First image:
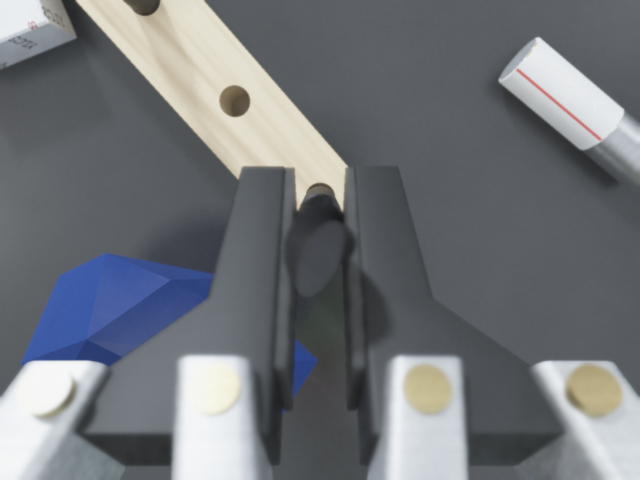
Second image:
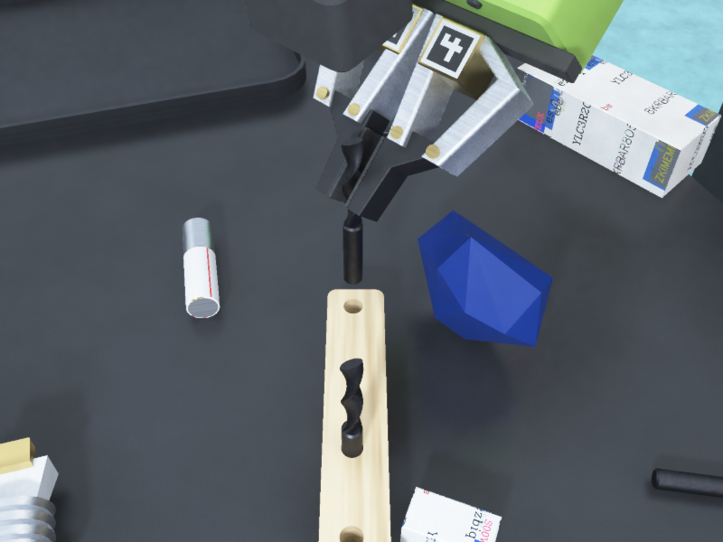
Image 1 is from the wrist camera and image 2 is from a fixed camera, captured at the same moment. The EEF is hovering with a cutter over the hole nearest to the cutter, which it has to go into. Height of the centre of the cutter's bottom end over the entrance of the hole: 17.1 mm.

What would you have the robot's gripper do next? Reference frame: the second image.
It's lined up and straight, so guide it straight in.
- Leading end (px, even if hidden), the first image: (320, 202)
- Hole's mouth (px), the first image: (320, 197)
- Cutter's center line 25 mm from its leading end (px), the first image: (320, 213)
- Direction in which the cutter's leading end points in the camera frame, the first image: [0.00, -0.15, 0.99]
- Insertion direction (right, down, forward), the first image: [0.00, -0.15, 0.99]
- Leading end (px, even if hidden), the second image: (353, 278)
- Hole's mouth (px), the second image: (353, 306)
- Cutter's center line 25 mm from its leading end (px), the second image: (352, 234)
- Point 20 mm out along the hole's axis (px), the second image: (353, 273)
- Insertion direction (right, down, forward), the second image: [0.00, 0.67, 0.74]
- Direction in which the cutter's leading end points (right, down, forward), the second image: [0.00, 0.67, 0.74]
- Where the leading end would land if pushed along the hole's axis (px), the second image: (353, 306)
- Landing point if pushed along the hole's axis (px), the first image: (320, 197)
